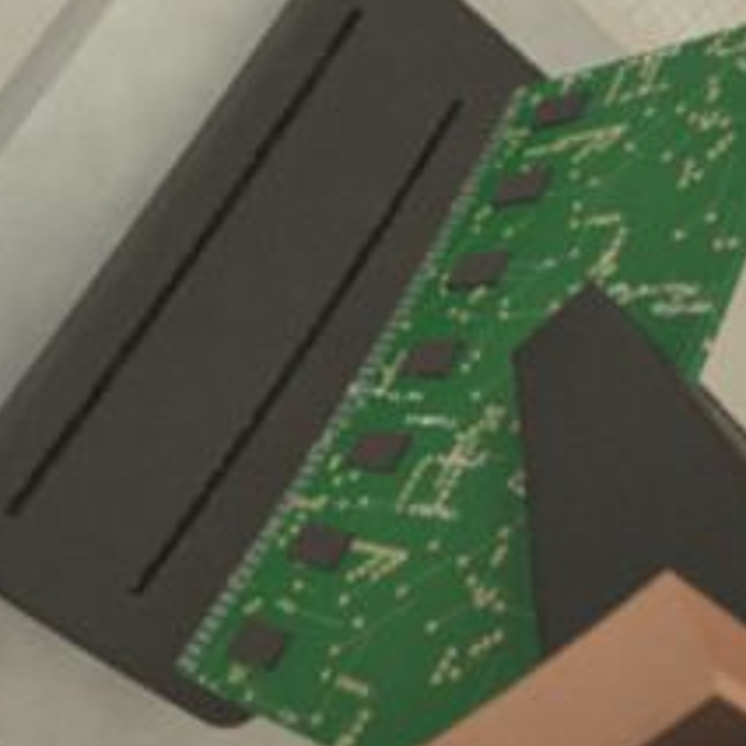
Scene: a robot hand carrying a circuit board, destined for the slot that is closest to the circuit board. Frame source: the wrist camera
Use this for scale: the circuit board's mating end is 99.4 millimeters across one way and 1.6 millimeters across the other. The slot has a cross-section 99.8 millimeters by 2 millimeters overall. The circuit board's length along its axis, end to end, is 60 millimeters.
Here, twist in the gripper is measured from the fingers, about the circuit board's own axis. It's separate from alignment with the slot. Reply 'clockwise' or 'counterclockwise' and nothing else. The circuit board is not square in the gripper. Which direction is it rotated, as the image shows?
clockwise
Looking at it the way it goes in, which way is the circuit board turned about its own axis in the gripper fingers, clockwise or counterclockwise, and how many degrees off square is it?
4° clockwise
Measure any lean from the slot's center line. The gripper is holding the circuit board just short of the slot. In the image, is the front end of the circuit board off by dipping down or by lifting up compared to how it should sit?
down
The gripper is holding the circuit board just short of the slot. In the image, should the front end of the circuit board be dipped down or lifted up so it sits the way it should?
up
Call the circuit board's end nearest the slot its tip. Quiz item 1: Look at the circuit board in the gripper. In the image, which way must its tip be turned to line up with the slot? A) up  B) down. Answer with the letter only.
A
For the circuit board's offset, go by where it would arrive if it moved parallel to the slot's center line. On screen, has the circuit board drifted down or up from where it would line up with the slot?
Down
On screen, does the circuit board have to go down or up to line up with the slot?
Up
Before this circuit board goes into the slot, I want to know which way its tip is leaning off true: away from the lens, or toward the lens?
Toward the lens
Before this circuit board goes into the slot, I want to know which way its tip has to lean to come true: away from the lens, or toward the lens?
Away from the lens
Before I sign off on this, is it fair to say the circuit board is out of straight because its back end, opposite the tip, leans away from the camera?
Yes
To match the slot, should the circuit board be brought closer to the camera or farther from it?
Farther
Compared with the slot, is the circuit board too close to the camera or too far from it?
Too close
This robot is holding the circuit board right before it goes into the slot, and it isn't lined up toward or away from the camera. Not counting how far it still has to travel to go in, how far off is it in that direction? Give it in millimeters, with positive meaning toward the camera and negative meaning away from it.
+4.5 mm
